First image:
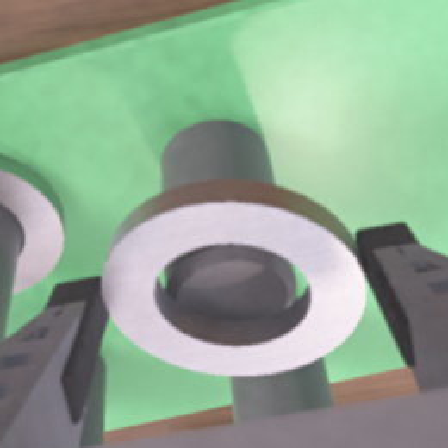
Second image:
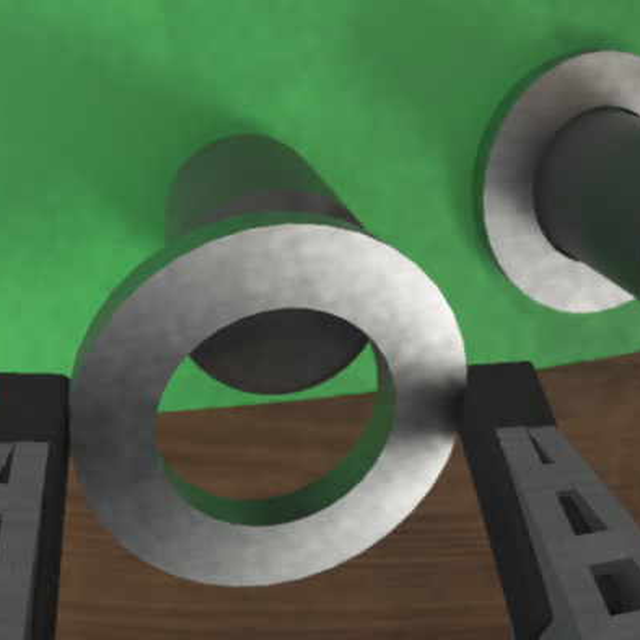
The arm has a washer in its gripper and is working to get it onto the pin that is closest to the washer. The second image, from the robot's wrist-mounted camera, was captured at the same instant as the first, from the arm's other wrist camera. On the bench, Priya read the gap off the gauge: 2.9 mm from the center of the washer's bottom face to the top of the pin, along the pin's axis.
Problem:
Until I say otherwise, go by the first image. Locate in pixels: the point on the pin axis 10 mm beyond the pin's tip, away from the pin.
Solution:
[237, 345]
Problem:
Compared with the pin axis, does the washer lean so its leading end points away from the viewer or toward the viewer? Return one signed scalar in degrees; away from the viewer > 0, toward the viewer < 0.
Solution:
0
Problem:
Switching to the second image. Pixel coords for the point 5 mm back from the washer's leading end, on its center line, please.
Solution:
[277, 421]
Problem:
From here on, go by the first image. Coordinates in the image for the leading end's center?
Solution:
[233, 272]
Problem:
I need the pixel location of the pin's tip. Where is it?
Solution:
[232, 300]
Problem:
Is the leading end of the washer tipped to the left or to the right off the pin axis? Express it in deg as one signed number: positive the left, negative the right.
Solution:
-7
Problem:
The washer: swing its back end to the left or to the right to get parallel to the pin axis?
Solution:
right
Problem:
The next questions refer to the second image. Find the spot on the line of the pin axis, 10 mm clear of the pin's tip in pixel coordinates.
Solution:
[295, 337]
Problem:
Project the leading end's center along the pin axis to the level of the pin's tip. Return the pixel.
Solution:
[263, 389]
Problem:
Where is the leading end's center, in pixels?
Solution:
[266, 400]
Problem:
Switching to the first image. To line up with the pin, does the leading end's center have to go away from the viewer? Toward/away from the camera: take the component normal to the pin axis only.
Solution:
yes
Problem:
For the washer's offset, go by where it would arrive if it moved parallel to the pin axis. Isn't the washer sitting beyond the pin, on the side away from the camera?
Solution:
No
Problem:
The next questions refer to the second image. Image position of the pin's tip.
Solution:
[281, 302]
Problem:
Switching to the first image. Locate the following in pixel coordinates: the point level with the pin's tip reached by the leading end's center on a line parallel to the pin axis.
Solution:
[231, 260]
